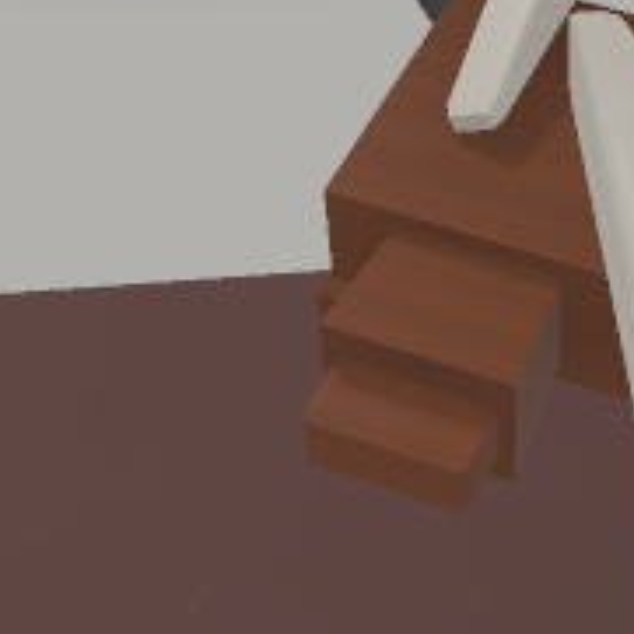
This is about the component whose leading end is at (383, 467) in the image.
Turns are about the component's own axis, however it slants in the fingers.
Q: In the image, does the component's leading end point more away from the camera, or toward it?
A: toward
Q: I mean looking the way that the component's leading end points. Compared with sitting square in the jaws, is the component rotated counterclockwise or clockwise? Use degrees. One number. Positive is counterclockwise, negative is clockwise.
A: 25
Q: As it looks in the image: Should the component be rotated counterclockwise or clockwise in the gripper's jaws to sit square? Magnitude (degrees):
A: 25° counterclockwise
